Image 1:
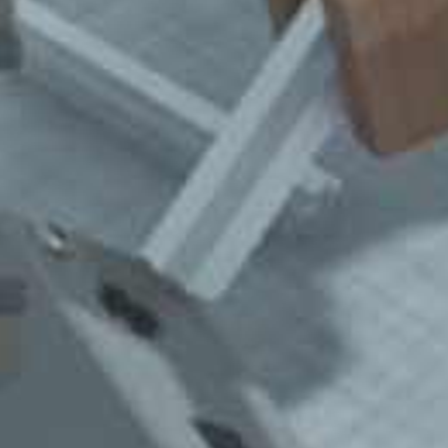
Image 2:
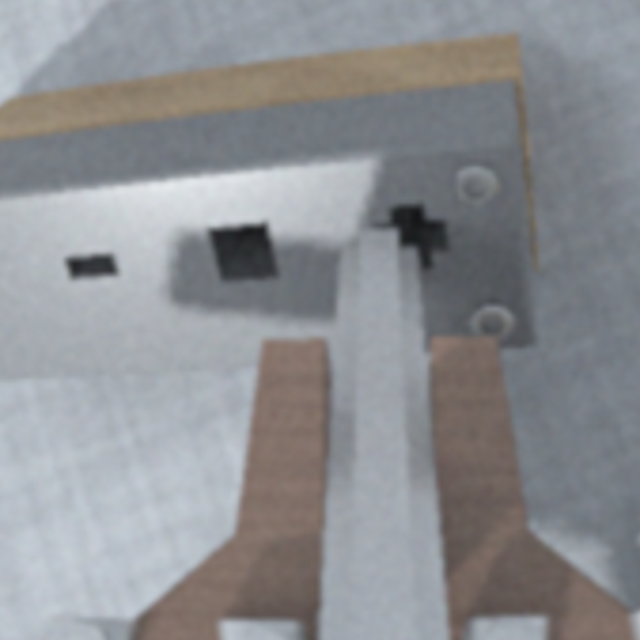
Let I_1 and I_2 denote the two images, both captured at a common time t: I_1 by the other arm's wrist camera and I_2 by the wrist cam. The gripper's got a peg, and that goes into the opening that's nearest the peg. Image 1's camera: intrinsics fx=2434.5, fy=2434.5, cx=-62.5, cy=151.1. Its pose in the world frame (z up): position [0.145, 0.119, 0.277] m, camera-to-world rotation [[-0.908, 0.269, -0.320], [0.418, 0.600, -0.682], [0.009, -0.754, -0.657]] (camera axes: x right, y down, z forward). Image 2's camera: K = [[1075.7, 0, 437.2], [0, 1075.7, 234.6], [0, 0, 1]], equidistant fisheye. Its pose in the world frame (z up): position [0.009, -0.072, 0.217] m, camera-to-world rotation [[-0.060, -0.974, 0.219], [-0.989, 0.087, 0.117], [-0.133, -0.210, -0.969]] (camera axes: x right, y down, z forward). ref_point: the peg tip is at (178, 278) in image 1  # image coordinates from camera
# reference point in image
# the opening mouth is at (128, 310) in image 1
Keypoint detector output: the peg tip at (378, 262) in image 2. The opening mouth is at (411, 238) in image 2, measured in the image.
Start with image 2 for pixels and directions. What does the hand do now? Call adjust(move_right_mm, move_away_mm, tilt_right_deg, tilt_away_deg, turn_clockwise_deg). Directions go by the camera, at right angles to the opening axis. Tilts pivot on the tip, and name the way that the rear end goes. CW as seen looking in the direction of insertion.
adjust(3.4, -0.4, -7, 2, -8)
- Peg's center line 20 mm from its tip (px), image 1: (276, 131)
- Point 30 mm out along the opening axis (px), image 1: (289, 111)
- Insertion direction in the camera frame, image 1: [-0.57, 0.76, 0.32]
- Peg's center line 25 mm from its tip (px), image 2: (379, 368)
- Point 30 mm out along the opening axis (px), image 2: (386, 360)
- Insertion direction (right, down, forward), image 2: [0.07, -0.44, 0.90]
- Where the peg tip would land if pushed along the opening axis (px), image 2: (385, 235)
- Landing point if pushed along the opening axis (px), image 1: (138, 328)

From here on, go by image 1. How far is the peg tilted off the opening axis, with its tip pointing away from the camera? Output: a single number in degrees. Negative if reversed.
-5
